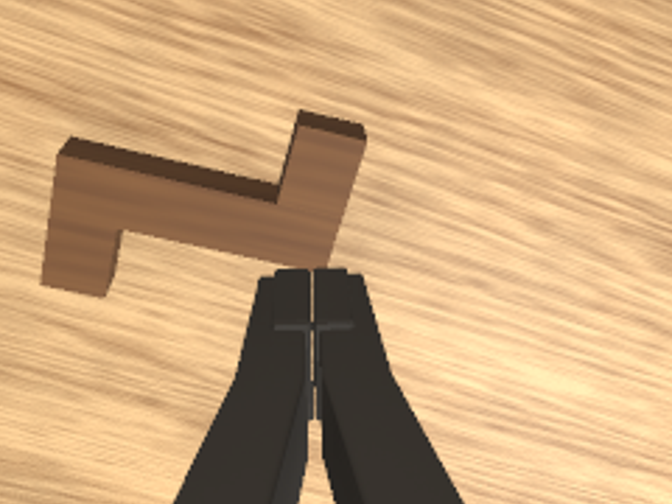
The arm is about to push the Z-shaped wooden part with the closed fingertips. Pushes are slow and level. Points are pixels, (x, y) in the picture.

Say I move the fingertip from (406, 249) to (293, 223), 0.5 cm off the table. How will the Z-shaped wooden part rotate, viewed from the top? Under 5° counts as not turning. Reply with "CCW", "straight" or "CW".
straight
